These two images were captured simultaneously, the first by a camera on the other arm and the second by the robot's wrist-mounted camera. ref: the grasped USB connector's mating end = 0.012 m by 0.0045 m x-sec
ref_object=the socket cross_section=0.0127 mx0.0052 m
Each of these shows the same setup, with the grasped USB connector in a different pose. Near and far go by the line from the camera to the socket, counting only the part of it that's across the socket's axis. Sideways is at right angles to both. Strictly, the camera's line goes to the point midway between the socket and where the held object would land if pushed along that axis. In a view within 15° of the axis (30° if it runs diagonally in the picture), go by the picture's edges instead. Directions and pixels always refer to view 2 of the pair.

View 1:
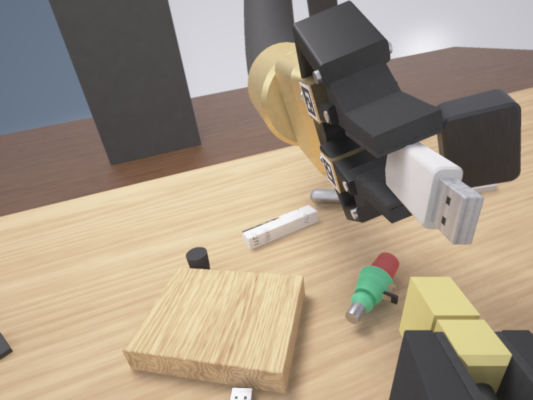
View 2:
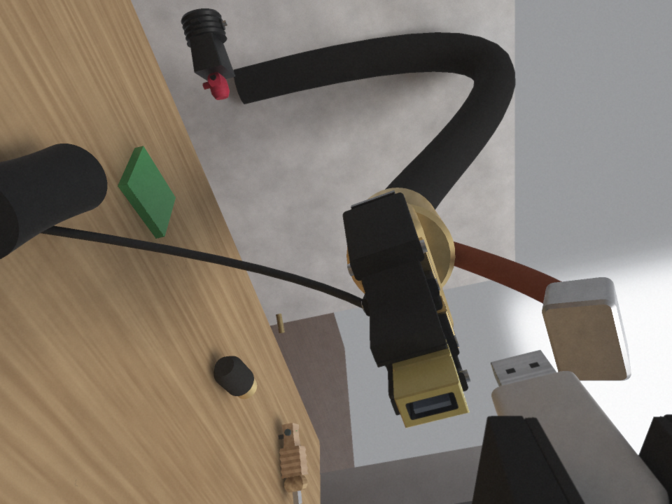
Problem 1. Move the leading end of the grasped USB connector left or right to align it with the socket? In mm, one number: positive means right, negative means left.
-23.1

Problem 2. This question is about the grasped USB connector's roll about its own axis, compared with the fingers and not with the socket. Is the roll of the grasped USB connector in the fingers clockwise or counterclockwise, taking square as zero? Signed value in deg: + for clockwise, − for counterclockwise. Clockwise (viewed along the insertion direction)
-19

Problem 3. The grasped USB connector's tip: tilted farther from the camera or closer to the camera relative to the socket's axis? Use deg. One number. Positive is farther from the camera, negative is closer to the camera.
0

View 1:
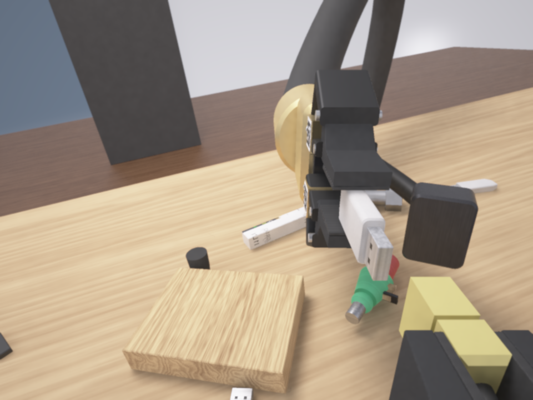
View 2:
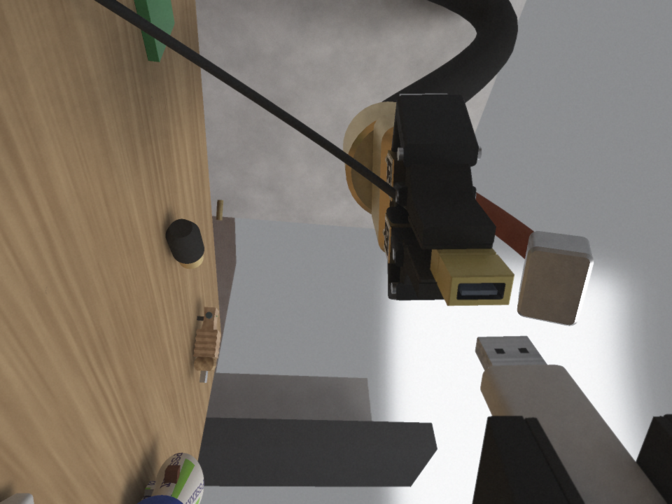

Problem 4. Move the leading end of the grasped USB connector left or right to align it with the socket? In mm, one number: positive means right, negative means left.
2.5

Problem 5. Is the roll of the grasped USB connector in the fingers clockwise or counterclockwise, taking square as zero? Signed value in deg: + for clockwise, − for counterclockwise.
0

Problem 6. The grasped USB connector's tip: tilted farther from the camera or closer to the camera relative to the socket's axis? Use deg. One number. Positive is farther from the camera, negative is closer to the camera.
-1
